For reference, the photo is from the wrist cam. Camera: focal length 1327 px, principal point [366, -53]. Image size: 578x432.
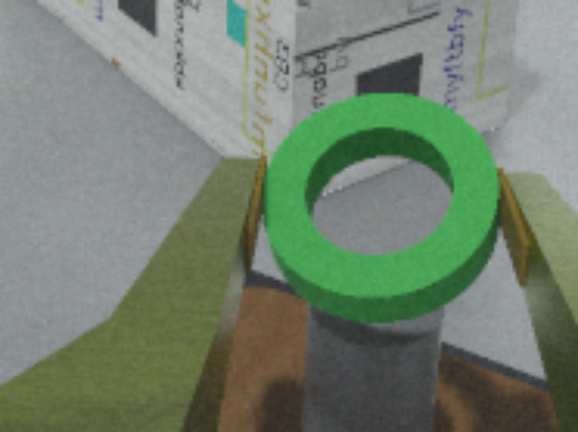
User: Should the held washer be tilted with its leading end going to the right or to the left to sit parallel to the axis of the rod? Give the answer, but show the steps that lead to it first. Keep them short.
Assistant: Leading end at [384, 217]
10 mm back along its center line: [376, 174]
If it were straight, that would be at [389, 152]
The difference has a component of 11.2 px to the left
At about 7.9 px/mm, that's 11.2 / 7.9 = 1.4 mm
Its top leans asin(1.4 / 10) = 8° that way, so its leading end points to the right
So: left
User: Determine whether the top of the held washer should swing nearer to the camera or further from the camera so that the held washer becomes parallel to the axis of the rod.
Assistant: further
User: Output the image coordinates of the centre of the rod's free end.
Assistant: [377, 289]
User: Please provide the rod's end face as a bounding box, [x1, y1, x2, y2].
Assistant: [324, 256, 430, 324]
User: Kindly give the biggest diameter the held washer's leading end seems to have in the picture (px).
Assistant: 232 px
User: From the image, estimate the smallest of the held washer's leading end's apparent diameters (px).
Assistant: 199 px
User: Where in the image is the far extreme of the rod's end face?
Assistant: [380, 257]
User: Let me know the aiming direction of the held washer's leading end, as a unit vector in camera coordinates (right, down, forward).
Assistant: [0.11, 0.68, 0.72]
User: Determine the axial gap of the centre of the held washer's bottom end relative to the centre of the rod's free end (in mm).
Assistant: 12.3 mm
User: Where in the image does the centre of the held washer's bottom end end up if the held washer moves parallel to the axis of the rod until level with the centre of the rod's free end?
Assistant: [377, 293]
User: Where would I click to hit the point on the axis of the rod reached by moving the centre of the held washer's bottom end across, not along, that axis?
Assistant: [383, 213]
